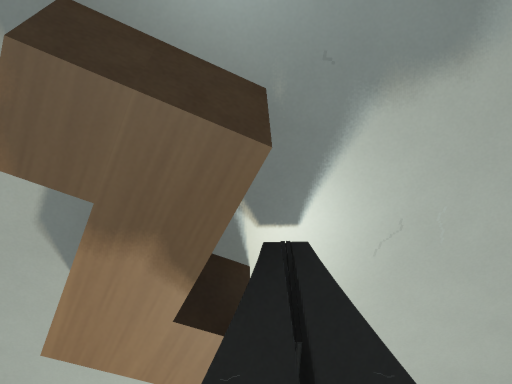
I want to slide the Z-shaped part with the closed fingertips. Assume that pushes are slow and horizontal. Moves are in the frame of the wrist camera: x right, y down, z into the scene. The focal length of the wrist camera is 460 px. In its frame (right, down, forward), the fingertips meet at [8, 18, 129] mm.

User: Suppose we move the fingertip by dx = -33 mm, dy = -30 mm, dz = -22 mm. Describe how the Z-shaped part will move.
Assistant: It slides, and turns counterclockwise by about 30° (seen from above).

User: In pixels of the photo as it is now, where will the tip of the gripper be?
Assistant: [148, 140]

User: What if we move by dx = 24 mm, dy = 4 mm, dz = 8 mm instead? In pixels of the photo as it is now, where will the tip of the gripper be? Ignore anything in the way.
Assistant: [363, 266]

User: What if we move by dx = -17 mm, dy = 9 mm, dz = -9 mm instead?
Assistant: [219, 298]
